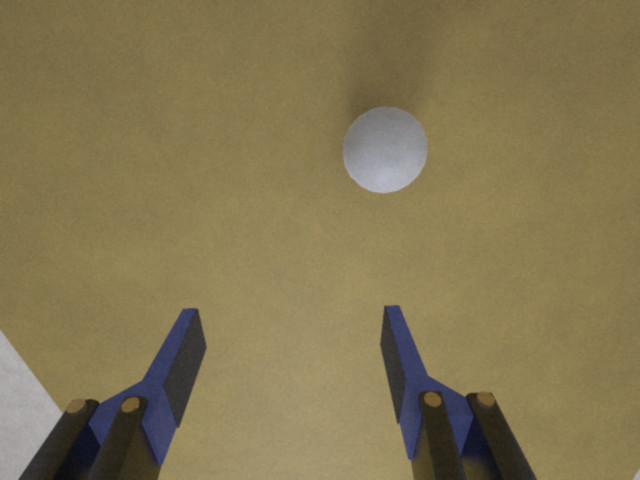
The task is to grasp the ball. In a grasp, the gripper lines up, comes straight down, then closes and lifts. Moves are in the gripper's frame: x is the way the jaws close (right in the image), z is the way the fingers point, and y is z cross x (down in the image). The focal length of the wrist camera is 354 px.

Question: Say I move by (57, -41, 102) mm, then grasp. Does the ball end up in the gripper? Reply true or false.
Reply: true

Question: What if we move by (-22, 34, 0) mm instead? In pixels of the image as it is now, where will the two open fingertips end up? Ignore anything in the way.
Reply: (166, 384) and (327, 382)

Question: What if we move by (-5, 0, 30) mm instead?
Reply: (208, 284) and (360, 282)

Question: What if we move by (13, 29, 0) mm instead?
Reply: (241, 376) and (404, 373)

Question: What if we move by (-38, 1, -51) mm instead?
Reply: (16, 464) and (276, 459)
